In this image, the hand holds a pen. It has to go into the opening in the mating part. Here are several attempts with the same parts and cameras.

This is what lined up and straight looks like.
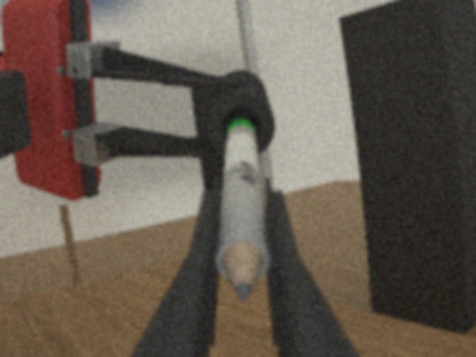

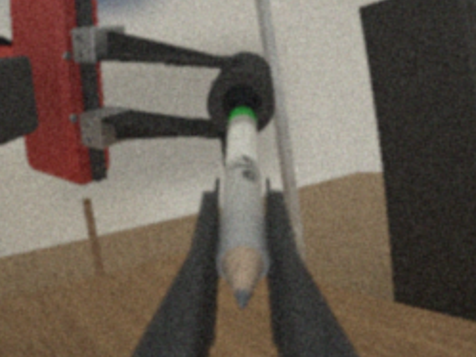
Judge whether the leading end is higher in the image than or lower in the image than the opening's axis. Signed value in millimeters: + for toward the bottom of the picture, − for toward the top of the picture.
3.9
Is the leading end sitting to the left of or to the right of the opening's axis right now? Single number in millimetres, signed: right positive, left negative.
1.0
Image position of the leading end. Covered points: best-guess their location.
(242,119)
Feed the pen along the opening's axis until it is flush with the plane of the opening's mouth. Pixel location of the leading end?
(243,114)

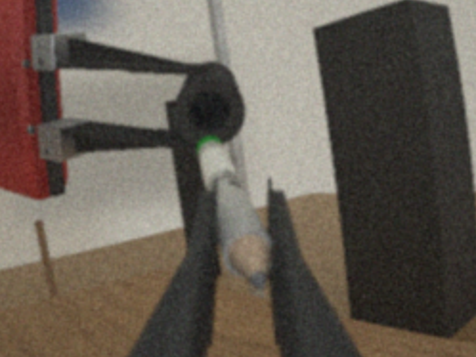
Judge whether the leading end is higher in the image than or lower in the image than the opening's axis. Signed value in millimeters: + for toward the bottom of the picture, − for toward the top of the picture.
13.8
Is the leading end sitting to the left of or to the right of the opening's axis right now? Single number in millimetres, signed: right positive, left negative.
0.1
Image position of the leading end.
(210,148)
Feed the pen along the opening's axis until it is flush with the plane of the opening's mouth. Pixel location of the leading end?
(210,148)

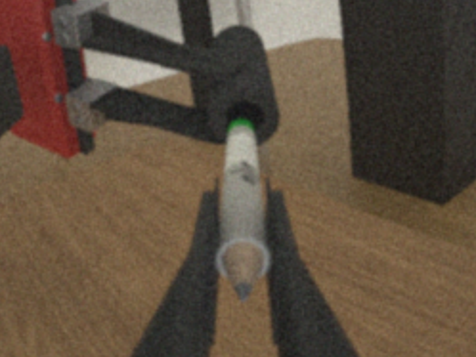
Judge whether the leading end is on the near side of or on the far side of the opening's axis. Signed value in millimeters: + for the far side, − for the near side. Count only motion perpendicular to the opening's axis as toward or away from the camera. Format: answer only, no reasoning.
2.3
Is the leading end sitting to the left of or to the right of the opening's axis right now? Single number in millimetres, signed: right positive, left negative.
-1.8
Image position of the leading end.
(241,131)
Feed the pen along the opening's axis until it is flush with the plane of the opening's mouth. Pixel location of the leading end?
(240,125)

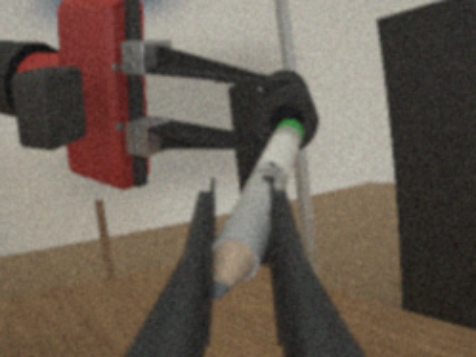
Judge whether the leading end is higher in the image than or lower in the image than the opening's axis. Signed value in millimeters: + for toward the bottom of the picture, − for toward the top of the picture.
-2.1
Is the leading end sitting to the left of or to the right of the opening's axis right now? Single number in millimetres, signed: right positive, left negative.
0.6
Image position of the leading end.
(290,132)
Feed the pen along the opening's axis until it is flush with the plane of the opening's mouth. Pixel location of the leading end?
(288,117)

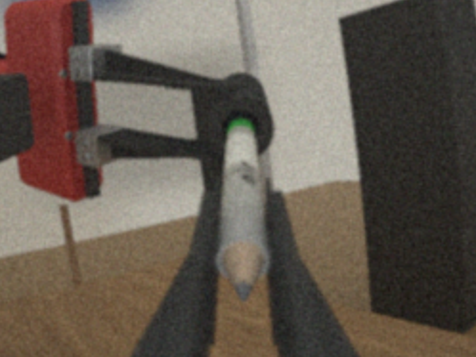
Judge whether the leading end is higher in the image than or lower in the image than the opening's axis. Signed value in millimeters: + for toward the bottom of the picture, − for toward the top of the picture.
-2.0
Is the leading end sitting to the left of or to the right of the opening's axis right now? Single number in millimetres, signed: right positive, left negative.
0.0
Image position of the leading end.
(240,131)
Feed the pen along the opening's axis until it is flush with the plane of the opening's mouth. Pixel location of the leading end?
(240,124)

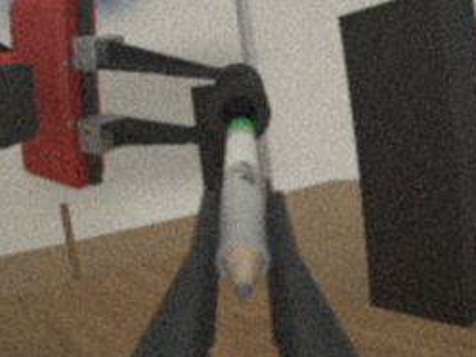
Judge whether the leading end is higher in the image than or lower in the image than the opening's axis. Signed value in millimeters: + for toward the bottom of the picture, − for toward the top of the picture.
1.9
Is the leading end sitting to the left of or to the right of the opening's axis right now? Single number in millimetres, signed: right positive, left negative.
0.9
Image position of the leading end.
(241,131)
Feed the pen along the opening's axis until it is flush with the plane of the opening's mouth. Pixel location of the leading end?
(240,118)
